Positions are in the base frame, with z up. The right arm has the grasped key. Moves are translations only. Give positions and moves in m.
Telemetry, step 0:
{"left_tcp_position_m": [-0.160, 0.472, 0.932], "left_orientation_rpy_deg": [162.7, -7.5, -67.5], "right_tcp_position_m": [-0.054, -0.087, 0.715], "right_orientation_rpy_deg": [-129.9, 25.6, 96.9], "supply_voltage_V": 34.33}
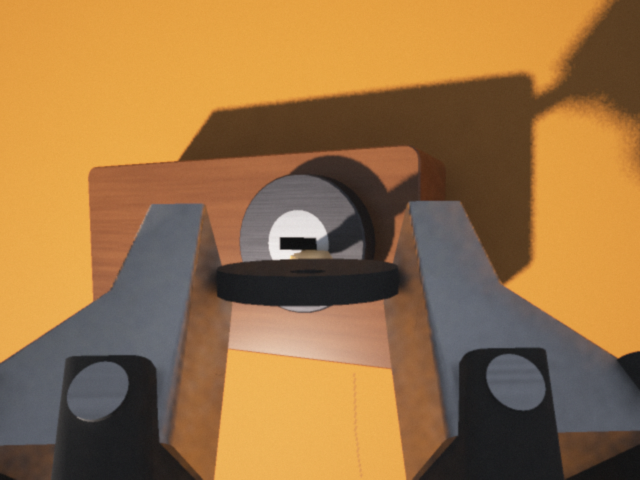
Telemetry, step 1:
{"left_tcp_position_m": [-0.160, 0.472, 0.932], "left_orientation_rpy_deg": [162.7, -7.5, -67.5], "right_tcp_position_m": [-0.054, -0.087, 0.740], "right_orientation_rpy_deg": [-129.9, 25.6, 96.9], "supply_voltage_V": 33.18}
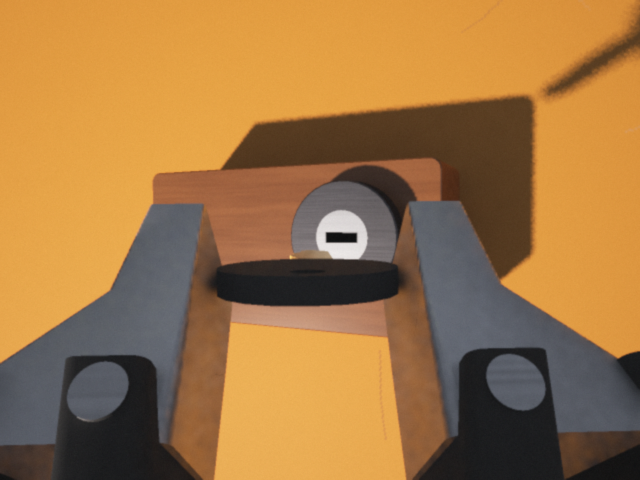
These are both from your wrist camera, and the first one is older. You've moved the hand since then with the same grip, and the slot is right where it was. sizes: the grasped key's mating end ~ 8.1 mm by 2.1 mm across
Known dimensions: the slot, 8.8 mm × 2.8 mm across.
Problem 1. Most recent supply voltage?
33.18 V

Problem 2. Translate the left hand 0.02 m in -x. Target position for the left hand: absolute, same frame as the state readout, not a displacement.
[-0.180, 0.472, 0.932]

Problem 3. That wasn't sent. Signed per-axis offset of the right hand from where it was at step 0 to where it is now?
[0.000, 0.000, 0.025]
